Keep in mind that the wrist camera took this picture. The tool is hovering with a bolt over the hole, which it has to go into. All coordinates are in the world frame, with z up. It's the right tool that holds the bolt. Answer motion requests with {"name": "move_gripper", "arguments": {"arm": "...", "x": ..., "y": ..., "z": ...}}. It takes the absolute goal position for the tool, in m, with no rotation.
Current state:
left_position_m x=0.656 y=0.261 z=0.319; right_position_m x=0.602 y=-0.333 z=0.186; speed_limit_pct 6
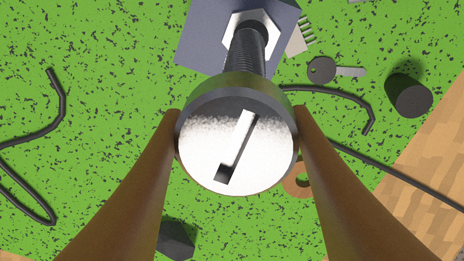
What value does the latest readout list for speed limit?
6%
